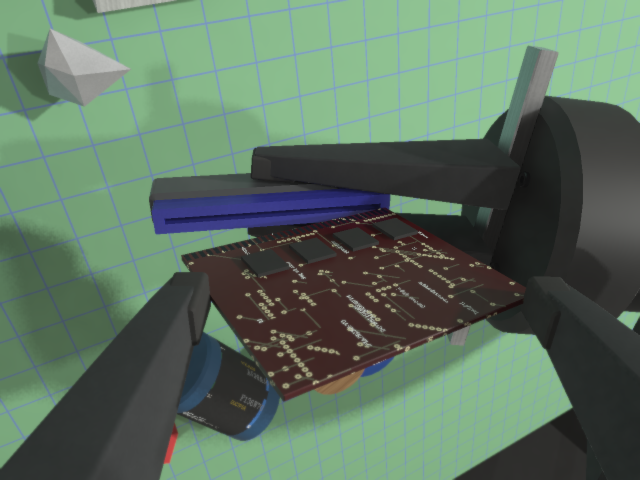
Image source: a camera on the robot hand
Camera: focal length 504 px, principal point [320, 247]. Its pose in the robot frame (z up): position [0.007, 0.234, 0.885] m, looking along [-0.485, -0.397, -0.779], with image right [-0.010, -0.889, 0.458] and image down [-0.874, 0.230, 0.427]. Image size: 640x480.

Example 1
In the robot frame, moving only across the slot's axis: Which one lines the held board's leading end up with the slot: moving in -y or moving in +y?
+y
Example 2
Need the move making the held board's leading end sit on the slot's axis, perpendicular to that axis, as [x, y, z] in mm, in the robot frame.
[0.9, 3.3, -0.9]
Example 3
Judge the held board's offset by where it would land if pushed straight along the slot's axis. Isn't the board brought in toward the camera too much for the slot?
No
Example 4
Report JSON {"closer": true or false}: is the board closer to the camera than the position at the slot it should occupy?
{"closer": false}
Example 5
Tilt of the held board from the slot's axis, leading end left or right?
left
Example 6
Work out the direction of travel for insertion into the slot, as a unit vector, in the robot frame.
[0.00, -0.26, -0.96]
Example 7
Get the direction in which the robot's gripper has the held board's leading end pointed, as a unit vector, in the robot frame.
[0.00, 0.07, -1.00]
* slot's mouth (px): [276, 213]
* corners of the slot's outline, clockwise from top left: [167, 218], [377, 203], [377, 209], [168, 224]
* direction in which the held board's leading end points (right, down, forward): [-0.52, -0.41, 0.75]
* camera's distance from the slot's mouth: 15.7 cm
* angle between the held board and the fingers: 31 degrees
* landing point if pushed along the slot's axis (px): [287, 215]
